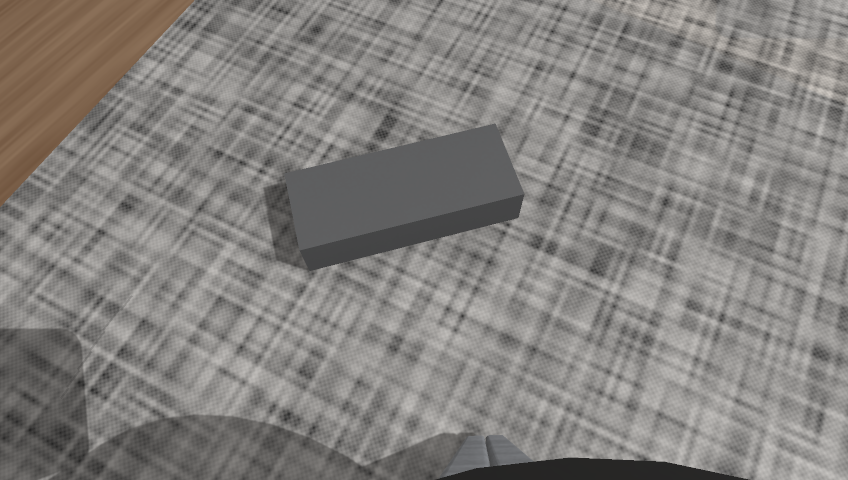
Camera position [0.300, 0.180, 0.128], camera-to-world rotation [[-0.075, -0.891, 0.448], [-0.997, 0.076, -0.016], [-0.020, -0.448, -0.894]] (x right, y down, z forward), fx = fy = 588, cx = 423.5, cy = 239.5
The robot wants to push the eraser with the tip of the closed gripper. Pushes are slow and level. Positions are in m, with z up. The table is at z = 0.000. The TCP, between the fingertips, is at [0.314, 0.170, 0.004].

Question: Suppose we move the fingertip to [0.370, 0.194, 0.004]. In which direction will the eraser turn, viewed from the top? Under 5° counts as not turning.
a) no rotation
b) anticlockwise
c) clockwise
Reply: c

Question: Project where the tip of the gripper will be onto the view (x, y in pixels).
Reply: [356, 214]

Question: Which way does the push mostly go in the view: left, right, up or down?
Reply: up

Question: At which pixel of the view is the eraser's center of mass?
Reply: [403, 196]

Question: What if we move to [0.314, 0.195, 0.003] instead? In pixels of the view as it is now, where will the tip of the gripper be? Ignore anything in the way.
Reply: [358, 465]

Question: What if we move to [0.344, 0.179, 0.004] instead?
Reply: [425, 313]

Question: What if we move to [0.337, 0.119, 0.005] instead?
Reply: [709, 322]
